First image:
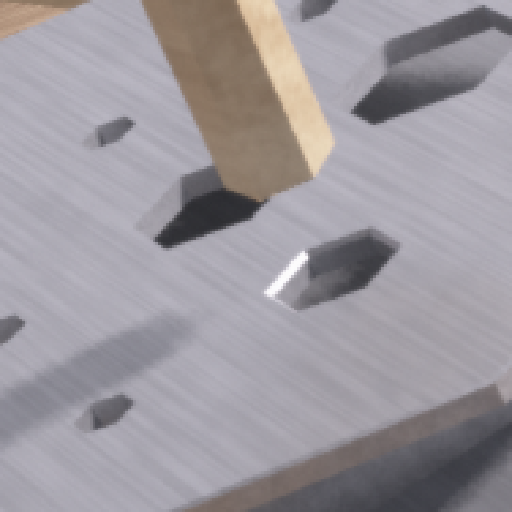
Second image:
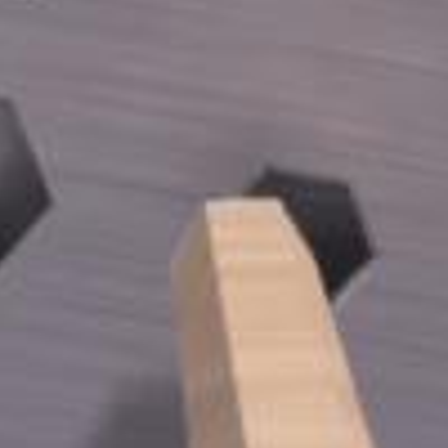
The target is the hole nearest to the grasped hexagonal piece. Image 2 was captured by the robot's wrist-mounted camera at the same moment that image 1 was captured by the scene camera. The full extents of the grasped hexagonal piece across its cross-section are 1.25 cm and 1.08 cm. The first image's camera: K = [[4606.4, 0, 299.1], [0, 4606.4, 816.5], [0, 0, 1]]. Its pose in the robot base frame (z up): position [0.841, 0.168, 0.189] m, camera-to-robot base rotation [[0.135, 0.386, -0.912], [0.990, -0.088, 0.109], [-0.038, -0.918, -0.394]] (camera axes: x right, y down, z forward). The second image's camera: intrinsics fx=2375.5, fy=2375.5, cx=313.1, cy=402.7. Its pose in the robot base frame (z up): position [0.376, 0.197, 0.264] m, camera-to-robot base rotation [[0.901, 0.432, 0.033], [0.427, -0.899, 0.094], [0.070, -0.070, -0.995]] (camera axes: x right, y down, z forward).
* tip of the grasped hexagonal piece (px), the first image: (280, 167)
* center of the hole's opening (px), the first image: (333, 269)
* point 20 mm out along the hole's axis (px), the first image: (257, 109)
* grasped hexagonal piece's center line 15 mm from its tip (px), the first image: (228, 49)
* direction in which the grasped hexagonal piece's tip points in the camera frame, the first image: [0.36, 0.73, 0.58]
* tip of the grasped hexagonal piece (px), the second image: (241, 260)
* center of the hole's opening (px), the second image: (295, 246)
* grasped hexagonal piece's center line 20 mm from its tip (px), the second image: (256, 331)
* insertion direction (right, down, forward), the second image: [0.00, -0.32, 0.95]
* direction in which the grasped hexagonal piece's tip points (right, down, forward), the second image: [-0.09, -0.34, 0.94]
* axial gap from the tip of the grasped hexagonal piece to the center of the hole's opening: 11.0 mm
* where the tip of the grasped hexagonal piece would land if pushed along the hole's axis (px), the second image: (245, 227)
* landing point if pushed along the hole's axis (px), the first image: (321, 254)
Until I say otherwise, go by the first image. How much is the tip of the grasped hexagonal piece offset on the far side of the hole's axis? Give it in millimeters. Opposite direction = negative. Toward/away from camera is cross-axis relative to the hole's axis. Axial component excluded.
4.8
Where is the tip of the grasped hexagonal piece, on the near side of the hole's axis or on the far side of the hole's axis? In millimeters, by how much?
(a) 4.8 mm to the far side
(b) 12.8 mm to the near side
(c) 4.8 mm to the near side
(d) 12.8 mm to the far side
a
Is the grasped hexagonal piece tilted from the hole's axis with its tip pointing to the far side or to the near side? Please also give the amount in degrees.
5° to the far side
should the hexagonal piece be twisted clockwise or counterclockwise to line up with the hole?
clockwise
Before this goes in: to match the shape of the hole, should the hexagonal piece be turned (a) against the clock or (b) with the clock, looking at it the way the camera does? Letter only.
b
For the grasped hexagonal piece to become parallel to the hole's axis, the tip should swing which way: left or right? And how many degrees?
1° right
